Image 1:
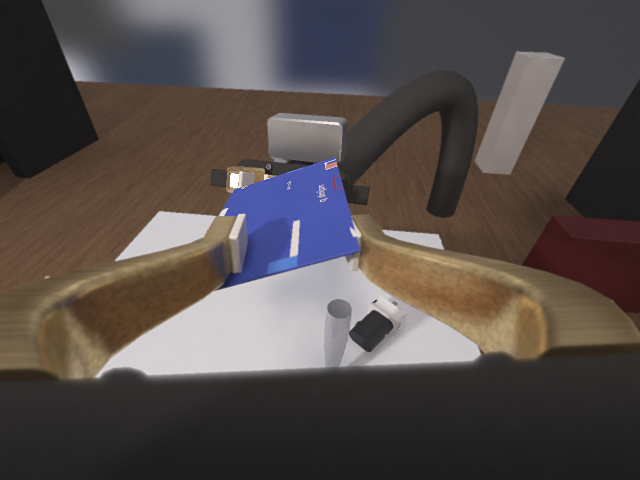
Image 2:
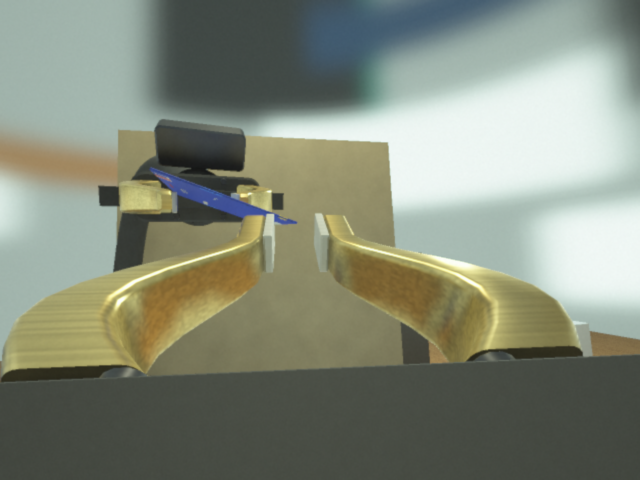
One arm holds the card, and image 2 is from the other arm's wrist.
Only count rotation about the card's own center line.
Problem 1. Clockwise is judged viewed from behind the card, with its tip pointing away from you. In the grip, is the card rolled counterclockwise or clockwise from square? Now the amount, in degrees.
Counterclockwise, 19°
